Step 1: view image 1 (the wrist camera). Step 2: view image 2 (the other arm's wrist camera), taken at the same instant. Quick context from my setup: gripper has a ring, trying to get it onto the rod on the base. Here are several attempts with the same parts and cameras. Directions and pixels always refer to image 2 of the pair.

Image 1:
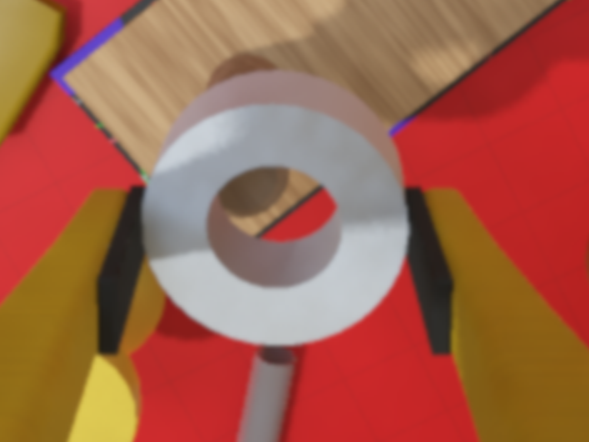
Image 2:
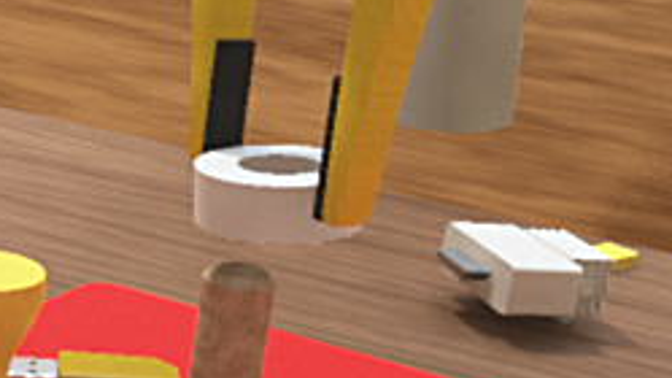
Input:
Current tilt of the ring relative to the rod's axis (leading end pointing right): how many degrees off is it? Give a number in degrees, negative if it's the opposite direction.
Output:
6
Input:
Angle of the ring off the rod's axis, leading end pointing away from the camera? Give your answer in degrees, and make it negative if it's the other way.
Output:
1
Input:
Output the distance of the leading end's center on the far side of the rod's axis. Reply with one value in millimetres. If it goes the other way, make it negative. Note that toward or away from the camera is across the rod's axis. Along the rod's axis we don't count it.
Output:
-2.6

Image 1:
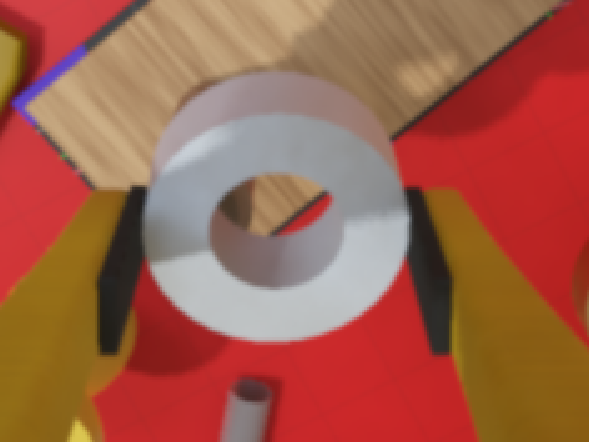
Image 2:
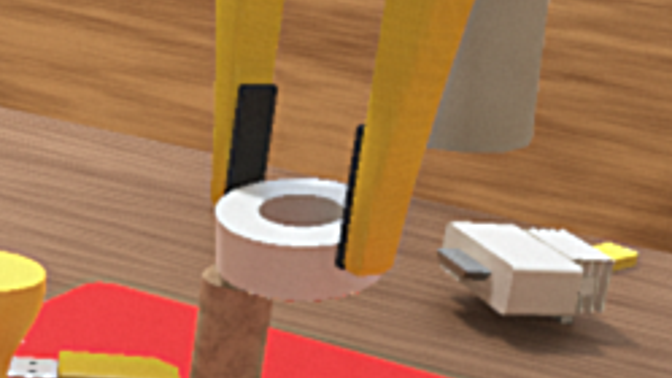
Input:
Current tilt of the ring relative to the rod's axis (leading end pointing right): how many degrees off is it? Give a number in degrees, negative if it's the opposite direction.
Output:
7
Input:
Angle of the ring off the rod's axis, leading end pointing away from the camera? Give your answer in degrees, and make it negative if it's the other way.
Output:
8
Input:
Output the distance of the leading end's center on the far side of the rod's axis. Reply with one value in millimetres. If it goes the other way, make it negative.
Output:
-4.0

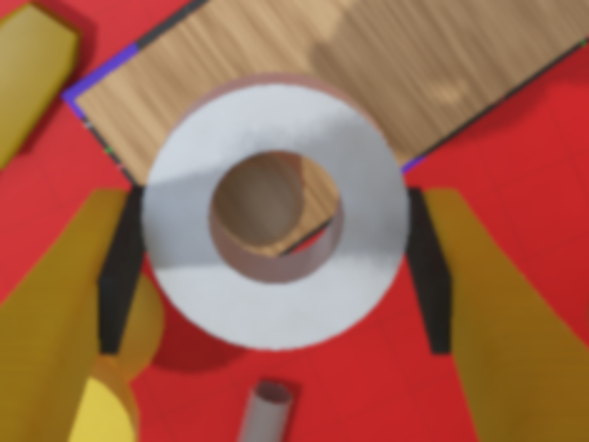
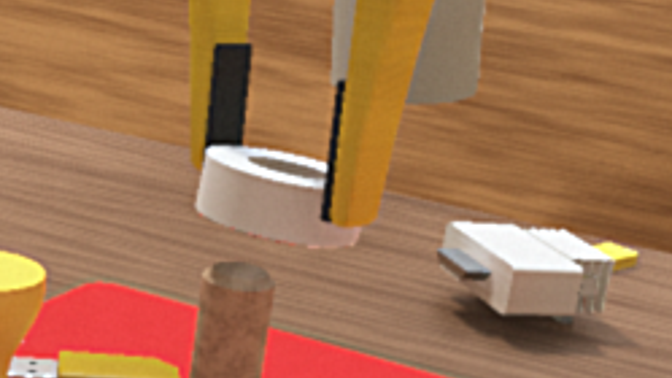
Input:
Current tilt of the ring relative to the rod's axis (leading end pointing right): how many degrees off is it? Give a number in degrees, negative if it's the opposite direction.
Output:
-4
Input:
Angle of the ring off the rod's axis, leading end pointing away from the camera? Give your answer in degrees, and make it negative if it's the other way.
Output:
-3
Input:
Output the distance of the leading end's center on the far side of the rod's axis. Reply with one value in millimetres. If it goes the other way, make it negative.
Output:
1.6

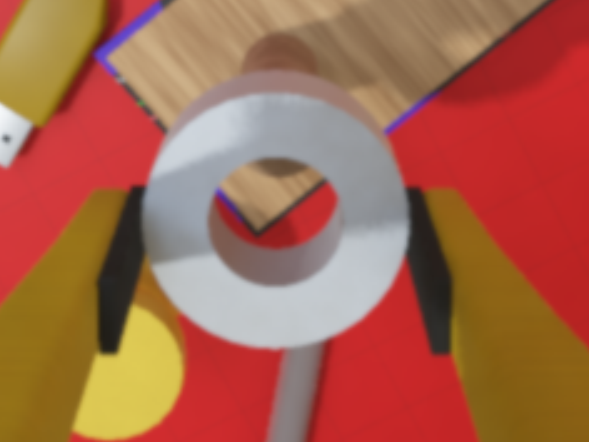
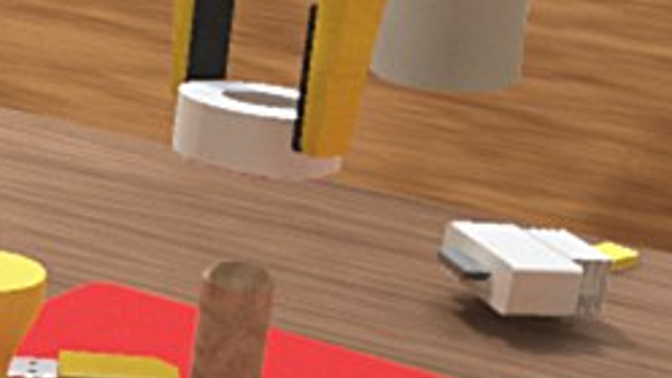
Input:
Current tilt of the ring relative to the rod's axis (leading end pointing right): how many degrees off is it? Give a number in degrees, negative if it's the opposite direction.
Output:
0
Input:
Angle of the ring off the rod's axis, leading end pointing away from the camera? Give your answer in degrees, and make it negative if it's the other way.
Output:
0
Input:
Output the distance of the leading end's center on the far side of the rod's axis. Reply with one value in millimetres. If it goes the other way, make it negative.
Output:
0.3

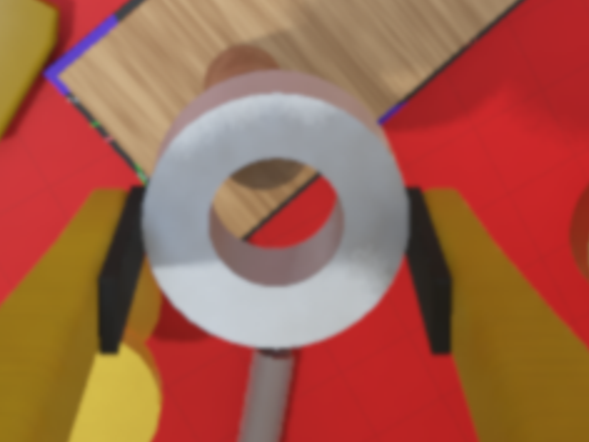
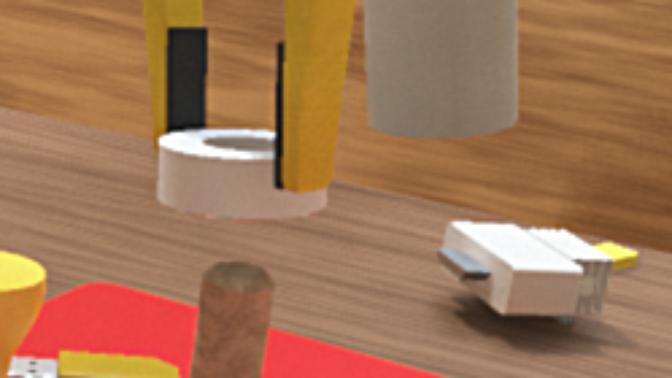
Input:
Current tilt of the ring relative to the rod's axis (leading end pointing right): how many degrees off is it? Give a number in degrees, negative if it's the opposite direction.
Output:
5
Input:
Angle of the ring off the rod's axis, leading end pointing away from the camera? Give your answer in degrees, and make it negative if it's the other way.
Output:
-2
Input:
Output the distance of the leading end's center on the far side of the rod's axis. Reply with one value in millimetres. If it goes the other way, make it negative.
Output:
-1.2
